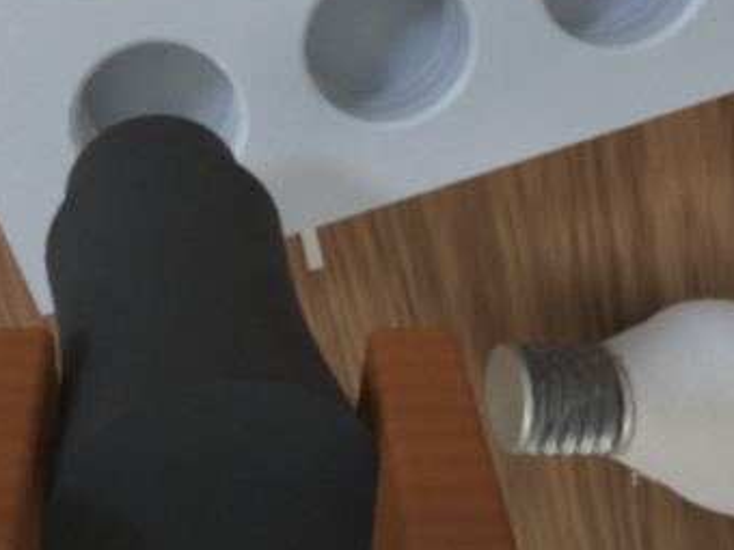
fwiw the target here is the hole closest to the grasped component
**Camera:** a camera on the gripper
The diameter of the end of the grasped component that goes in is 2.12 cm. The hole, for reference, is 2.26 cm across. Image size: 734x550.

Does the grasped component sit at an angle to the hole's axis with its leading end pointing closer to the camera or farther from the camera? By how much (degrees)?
3.7 degrees closer
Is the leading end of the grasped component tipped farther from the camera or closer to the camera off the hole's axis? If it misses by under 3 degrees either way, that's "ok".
closer
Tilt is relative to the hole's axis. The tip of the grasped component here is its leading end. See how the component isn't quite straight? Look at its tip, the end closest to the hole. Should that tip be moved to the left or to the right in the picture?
Right
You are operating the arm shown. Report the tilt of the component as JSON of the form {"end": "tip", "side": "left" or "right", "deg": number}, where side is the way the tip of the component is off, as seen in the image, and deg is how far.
{"end": "tip", "side": "left", "deg": 5.6}
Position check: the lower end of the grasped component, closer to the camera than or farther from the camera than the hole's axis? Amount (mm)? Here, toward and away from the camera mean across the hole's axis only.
2.1 mm farther
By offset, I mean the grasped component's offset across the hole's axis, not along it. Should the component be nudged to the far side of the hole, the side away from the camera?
No
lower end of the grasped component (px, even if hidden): [153, 190]
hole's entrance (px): [159, 123]
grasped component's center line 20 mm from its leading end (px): [173, 292]
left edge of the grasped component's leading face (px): [69, 196]
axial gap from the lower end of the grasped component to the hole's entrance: 15.8 mm
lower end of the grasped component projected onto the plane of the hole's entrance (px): [153, 137]
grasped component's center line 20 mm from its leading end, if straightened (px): [154, 282]
